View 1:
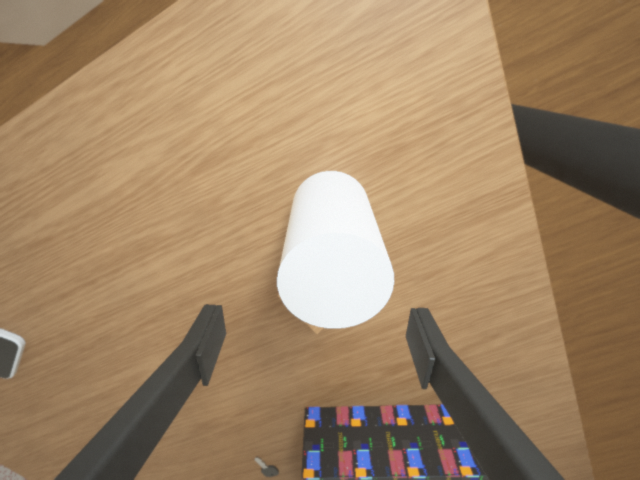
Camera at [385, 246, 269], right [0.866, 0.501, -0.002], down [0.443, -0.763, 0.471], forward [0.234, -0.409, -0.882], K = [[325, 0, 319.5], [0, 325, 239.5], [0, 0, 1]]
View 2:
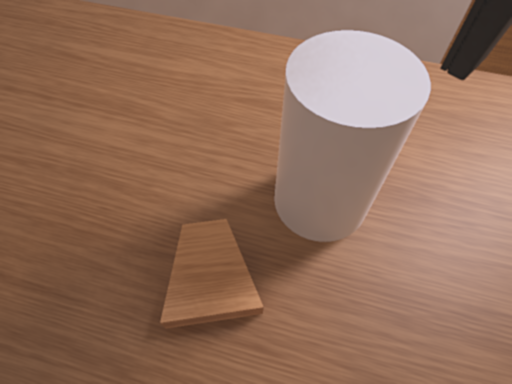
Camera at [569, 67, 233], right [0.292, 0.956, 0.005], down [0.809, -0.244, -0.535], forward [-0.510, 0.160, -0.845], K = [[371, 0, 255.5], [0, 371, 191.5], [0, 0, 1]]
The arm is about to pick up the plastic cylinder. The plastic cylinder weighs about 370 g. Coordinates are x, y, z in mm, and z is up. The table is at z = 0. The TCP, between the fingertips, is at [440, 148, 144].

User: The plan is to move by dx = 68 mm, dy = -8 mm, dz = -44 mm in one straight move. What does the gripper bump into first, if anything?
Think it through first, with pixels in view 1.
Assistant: Path of the gripper's tip: [316, 320] to [398, 322]
Height above the table: 144 mm to 101 mm
After 56 mm, a finger hits the plastic cylinder at [301, 310].
Answer: The plastic cylinder

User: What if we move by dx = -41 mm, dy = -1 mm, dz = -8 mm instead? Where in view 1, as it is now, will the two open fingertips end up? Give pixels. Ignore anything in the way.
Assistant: [150, 276] and [336, 279]

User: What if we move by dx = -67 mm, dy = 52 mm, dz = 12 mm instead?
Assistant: [96, 171] and [355, 176]

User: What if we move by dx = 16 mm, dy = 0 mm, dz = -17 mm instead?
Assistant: [258, 309] and [423, 311]

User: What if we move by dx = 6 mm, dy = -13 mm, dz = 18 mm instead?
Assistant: [216, 368] and [410, 371]
